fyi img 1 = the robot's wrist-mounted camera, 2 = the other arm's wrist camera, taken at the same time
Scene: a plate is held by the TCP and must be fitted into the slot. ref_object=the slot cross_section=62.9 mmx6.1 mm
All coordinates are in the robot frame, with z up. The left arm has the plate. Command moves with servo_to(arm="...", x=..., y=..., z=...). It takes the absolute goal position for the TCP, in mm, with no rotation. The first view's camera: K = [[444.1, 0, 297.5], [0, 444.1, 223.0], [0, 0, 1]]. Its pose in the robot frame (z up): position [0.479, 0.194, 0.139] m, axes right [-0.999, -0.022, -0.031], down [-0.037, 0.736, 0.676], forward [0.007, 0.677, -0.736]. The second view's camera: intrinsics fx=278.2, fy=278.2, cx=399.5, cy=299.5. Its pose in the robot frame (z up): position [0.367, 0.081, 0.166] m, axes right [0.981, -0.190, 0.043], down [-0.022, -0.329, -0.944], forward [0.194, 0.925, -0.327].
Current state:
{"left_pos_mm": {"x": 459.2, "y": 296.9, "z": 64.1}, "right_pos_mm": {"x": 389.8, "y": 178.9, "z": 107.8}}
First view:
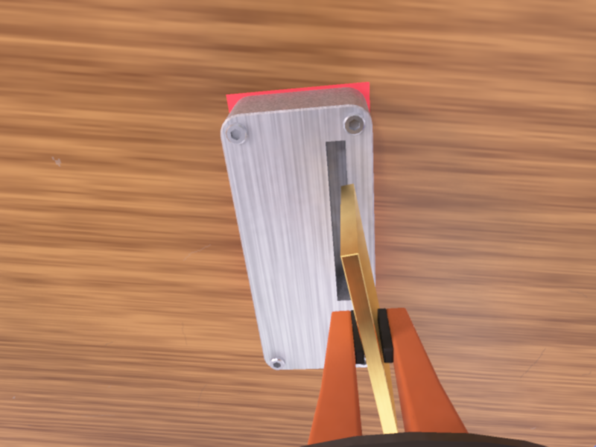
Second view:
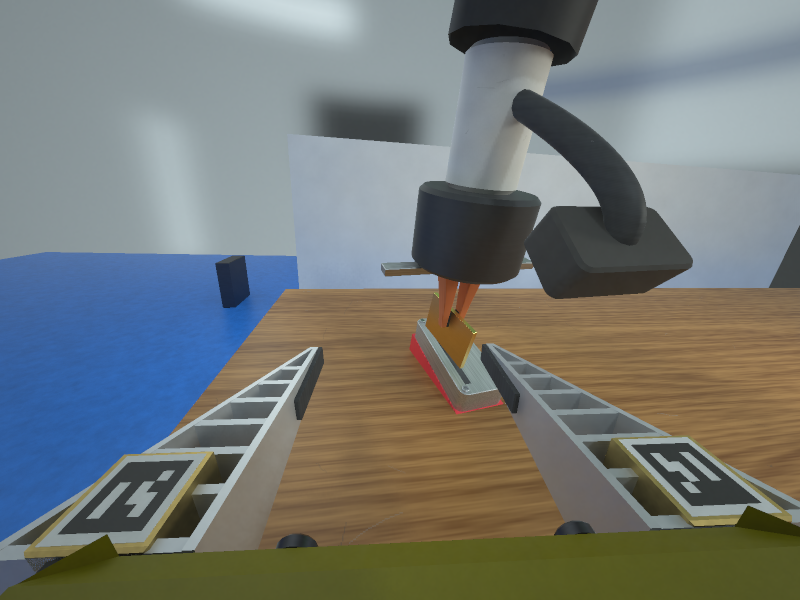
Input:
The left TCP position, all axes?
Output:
{"x": 459.2, "y": 296.9, "z": 64.1}
